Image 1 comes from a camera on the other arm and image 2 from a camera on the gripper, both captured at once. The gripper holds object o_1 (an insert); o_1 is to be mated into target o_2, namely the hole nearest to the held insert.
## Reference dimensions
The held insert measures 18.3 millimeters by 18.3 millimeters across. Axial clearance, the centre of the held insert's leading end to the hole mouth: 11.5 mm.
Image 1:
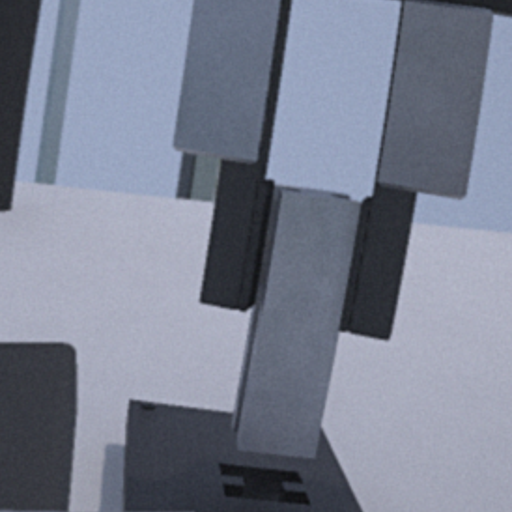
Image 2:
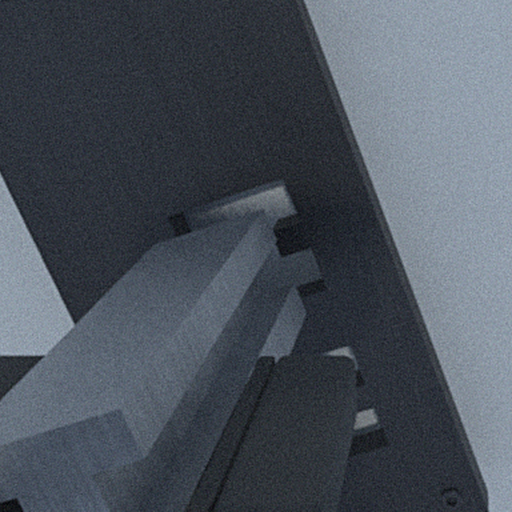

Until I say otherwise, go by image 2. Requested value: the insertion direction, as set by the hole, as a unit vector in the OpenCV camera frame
[0.00, -0.28, 0.96]
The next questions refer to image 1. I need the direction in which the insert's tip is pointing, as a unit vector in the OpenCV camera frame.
[-0.14, 0.99, 0.08]
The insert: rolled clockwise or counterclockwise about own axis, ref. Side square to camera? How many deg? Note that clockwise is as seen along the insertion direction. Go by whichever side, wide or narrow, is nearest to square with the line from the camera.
counterclockwise, 11°
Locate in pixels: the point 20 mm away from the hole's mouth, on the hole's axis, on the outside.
(278, 408)
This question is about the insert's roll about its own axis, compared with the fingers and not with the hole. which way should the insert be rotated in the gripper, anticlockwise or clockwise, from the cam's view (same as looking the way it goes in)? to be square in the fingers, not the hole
clockwise
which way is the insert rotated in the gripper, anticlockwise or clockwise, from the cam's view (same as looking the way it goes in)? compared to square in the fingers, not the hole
anticlockwise
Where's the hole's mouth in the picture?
(263, 483)
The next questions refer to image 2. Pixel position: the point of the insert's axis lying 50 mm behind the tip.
(114, 454)
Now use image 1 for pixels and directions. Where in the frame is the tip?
(271, 440)
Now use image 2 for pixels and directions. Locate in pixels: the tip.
(231, 278)
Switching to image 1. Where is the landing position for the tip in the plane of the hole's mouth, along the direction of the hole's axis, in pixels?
(263, 483)
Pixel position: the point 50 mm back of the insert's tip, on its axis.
(308, 239)
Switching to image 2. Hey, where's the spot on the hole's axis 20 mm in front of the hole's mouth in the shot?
(217, 300)
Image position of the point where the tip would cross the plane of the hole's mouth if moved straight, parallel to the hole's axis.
(248, 253)
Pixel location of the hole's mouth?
(248, 253)
